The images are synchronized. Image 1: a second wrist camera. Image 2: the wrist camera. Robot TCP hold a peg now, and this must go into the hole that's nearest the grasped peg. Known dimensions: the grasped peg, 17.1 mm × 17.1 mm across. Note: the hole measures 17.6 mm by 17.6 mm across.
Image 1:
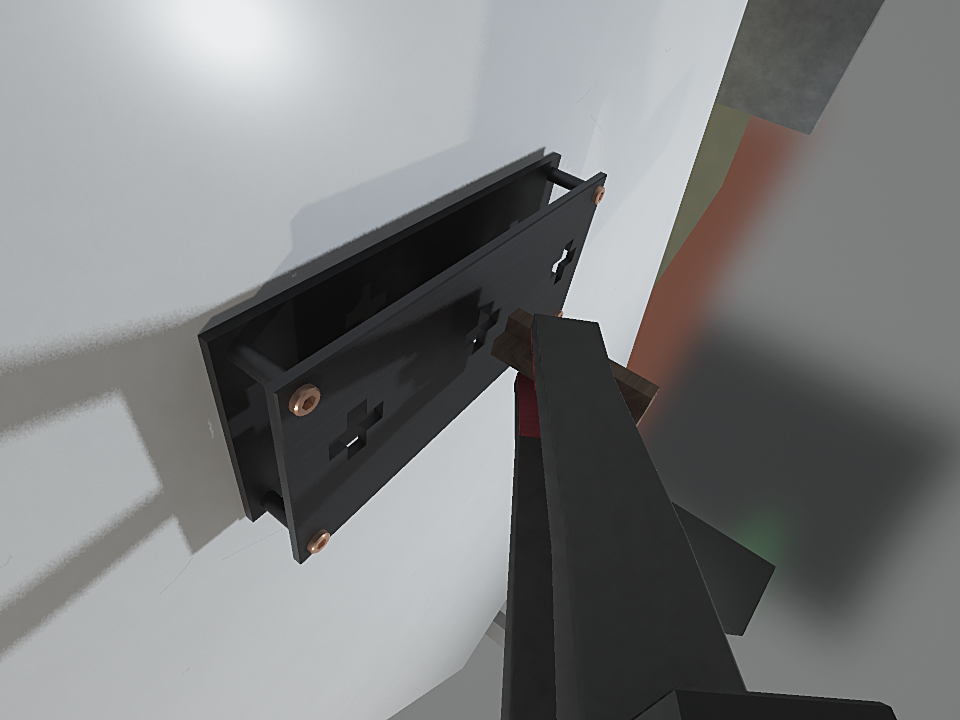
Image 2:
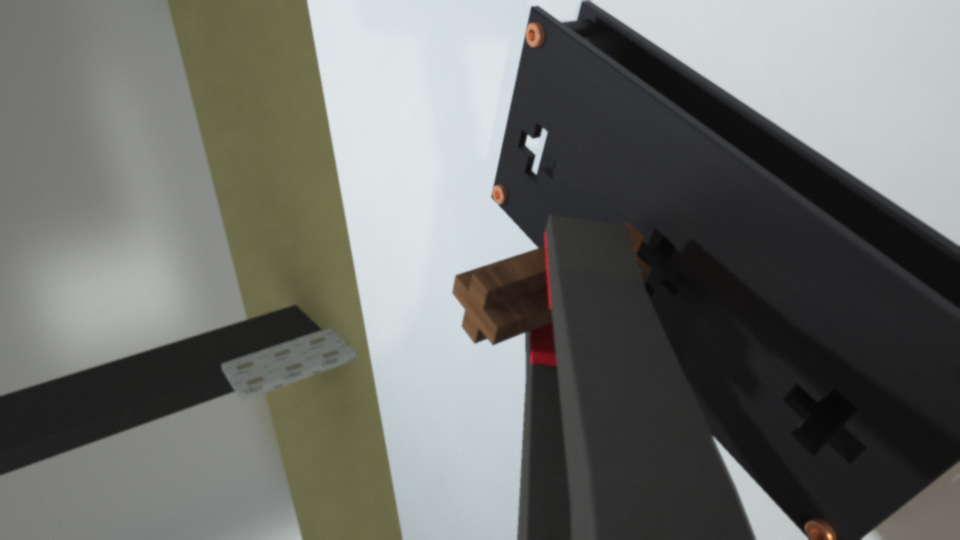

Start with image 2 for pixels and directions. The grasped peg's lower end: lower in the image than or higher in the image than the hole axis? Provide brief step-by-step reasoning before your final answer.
Tip at [624, 255], hole at [654, 264]
Gap along the axis ≈ 6.3 mm
Pushed straight in, it lands at [642, 248]
Its miss has a component of 19.3 px toward the top of the picture
Scale that way ≈ 3.94 px/mm
Offset = 19.3 / 3.94 = 4.9 mm
Answer: higher
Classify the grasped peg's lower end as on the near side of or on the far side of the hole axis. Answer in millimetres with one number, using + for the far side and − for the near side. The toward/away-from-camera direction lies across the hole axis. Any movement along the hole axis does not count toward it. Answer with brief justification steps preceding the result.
Image 2: tip at [624, 255], hole at [654, 264]
Image 1: tip at [507, 333], hole at [482, 328]
Let g be the gap along the axis, d the offset away from image 2's camera, and s the offset downward in image 2
s ≈ -4.9 mm
In image 2 it looks 5.9 mm out along the axis: 0.73 g + 0.68 d + 0.01 s = 5.9
In image 1 it looks -2.6 mm across the axis (down is positive): -0.99 d + 0.15 s = -2.6
Solving: g = 6.4 mm, d = 1.9 mm
Answer: 1.9
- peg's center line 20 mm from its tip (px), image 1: [564, 367]
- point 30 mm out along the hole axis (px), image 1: [568, 379]
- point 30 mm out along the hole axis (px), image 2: [562, 300]
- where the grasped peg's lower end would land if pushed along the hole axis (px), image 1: [490, 323]
